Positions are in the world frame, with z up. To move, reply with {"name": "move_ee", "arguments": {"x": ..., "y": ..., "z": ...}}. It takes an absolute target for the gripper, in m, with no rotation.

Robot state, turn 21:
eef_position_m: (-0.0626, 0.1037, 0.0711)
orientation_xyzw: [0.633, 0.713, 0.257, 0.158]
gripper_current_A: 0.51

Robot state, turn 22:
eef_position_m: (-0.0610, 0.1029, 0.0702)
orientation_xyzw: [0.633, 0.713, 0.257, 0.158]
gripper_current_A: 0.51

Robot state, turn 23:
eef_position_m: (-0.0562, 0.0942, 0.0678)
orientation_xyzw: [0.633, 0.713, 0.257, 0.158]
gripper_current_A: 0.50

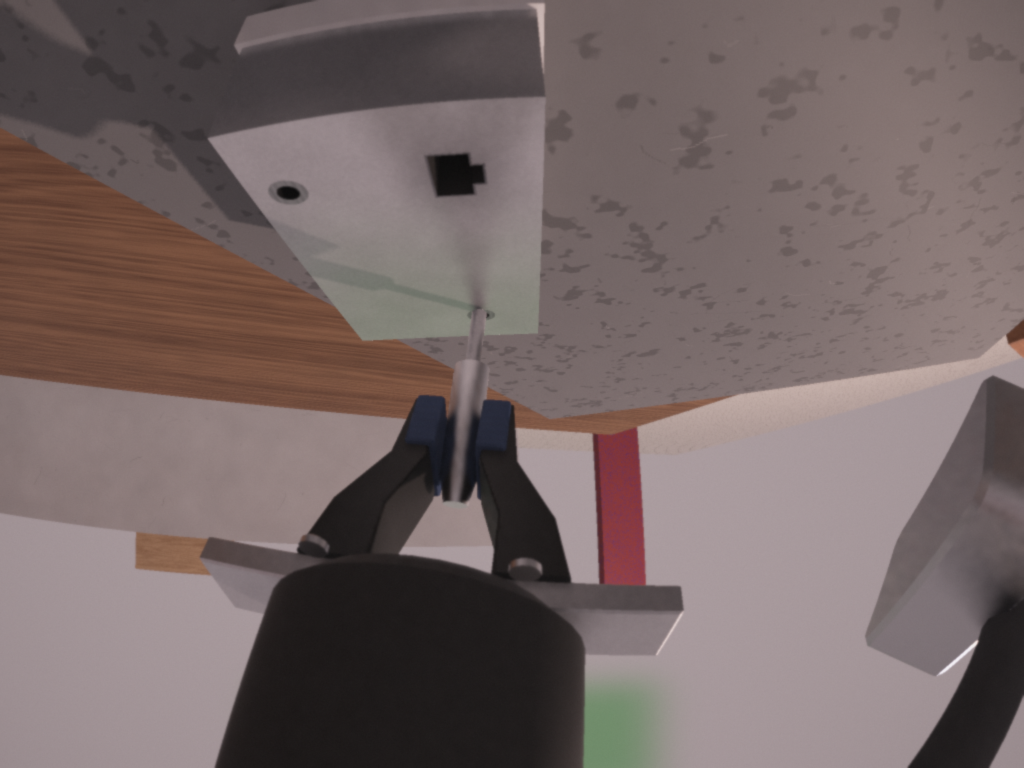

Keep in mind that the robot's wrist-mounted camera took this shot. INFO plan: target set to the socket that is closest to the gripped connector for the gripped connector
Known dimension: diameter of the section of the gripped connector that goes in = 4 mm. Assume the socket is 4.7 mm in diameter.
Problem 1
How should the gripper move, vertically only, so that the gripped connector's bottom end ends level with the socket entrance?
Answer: {"name": "move_ee", "arguments": {"x": -0.0562, "y": 0.0942, "z": 0.0673}}
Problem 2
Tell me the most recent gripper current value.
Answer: 0.50 A
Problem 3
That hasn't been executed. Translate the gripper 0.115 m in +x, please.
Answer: {"name": "move_ee", "arguments": {"x": 0.0588, "y": 0.0942, "z": 0.0678}}
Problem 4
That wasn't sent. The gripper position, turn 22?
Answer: (-0.0610, 0.1029, 0.0702)
